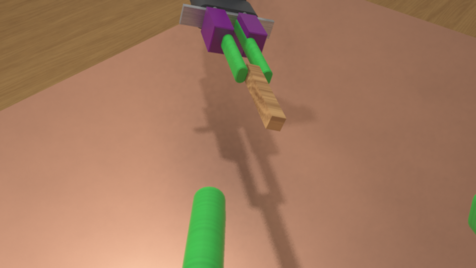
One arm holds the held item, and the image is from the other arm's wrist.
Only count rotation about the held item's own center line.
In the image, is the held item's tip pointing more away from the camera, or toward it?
Toward
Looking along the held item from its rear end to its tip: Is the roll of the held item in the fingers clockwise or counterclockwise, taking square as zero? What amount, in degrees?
Counterclockwise, 5°
